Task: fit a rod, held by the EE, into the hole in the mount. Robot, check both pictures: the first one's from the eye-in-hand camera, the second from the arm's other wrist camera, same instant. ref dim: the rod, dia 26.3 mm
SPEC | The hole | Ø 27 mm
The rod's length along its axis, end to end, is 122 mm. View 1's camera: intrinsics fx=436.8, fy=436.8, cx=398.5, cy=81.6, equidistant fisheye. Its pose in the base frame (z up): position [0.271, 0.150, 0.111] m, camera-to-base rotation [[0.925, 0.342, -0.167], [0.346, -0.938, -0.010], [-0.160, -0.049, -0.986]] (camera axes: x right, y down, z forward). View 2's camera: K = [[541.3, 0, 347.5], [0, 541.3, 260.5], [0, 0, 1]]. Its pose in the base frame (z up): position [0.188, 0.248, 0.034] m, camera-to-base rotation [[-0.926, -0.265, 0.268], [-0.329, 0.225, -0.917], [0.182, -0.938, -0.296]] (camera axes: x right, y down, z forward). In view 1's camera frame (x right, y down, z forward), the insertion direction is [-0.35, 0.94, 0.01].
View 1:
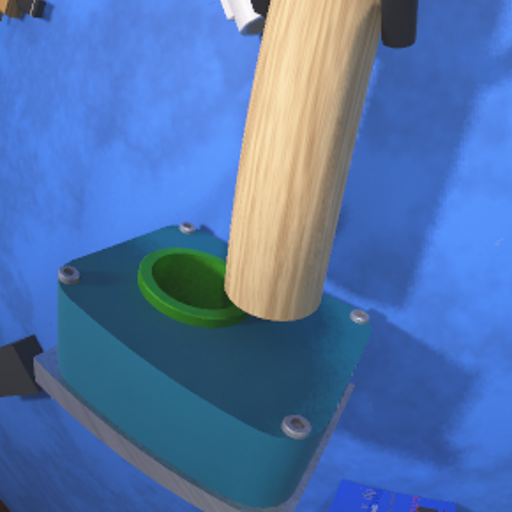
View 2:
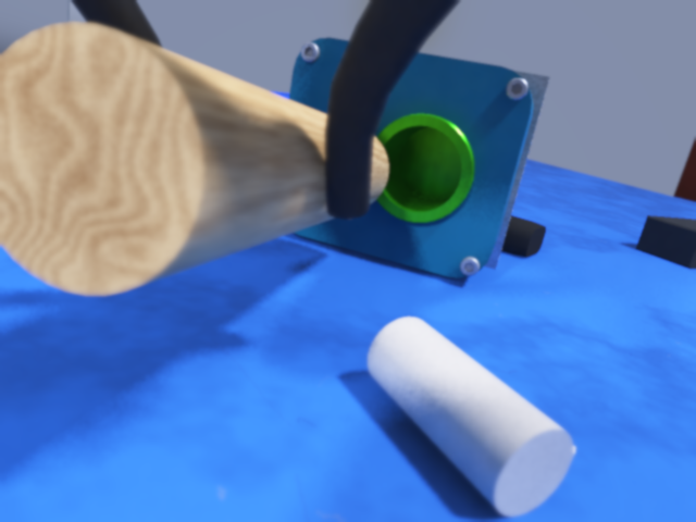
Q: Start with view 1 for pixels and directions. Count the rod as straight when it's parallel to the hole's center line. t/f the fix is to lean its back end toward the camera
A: false
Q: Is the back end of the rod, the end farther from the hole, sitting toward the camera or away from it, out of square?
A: Toward the camera
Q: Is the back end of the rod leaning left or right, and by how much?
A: Left, 7°
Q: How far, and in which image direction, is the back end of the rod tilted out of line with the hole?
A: 7° to the left
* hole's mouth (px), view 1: (197, 279)
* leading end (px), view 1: (273, 290)
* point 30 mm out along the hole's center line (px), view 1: (221, 186)
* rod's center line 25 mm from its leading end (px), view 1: (286, 209)
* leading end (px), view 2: (347, 169)
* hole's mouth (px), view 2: (418, 169)
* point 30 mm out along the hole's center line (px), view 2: (394, 177)
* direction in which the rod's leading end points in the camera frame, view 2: [0.21, -0.16, 0.96]
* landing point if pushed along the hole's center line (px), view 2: (354, 167)
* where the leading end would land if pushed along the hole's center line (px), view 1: (266, 309)
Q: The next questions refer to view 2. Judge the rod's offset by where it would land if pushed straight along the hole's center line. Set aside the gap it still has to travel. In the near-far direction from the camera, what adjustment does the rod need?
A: Move it nearer the camera.
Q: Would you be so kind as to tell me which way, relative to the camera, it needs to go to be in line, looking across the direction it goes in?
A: Toward the camera
